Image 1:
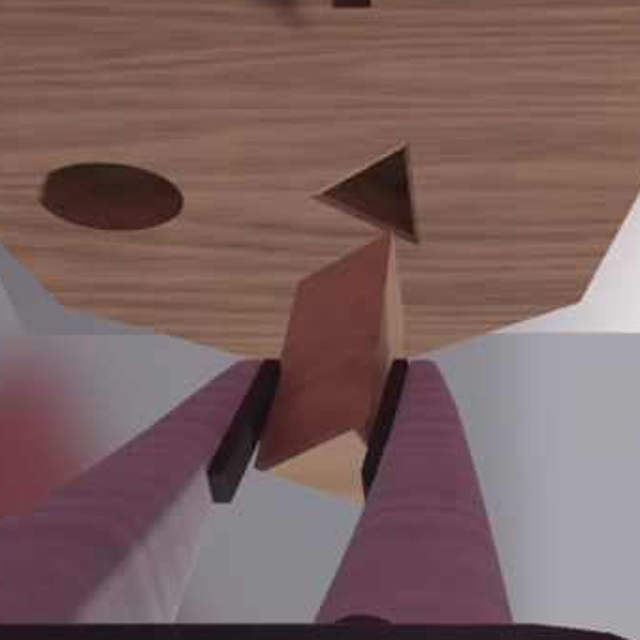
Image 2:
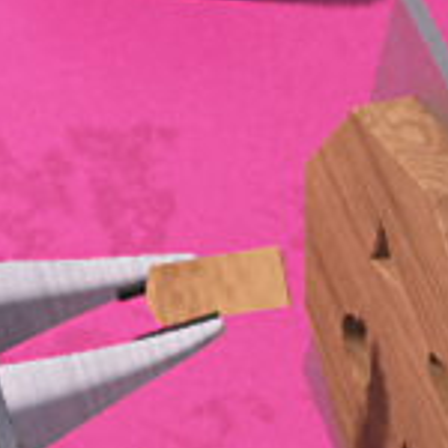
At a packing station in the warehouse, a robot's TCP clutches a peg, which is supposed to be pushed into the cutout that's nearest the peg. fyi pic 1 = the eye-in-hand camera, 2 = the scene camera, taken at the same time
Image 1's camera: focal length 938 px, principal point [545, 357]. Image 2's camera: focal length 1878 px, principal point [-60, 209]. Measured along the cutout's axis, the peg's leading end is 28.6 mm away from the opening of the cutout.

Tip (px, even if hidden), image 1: [366, 276]
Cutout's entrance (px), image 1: [379, 196]
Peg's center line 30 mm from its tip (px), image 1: [343, 420]
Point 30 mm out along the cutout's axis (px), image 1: [352, 302]
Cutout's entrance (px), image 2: [382, 256]
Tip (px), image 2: [281, 276]
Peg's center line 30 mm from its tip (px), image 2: [178, 293]
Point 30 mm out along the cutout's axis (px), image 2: [281, 276]
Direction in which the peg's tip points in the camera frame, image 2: [0.98, -0.15, 0.09]
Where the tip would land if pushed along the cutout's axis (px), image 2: [377, 257]
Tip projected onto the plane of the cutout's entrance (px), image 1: [389, 177]
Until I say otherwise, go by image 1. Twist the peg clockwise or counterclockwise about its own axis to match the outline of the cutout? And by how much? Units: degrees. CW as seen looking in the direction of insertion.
0°
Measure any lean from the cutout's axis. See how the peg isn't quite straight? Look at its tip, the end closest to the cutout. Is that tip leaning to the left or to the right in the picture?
Left
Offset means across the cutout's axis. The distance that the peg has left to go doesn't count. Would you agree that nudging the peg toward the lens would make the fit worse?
Yes
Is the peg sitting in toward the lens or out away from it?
in
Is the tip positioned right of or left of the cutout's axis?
Right
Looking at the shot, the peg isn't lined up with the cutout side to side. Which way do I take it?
Left
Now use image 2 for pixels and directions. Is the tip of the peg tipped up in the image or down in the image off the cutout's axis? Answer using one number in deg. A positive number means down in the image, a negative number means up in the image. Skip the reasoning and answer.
2
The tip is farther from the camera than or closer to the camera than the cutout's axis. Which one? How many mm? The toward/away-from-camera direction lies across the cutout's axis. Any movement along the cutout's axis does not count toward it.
Farther, 4 mm
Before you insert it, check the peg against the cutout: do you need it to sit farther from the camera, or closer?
Closer
